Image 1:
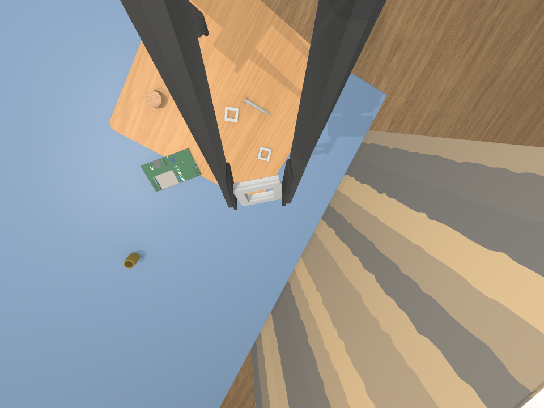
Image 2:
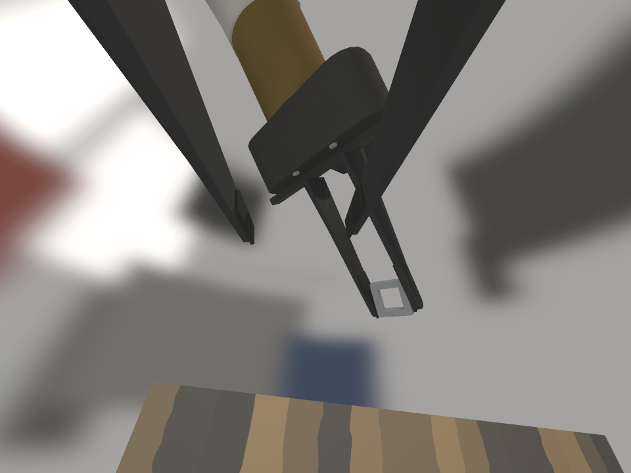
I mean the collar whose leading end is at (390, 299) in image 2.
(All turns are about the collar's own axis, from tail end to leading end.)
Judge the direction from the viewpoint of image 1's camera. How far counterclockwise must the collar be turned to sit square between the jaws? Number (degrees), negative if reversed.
-7.6

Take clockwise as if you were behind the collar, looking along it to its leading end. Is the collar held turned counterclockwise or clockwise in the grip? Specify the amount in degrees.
7.6° counterclockwise

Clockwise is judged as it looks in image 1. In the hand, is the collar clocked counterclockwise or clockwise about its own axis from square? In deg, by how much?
7.6° counterclockwise

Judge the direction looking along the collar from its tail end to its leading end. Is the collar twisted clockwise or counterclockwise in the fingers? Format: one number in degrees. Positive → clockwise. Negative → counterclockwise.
-7.6
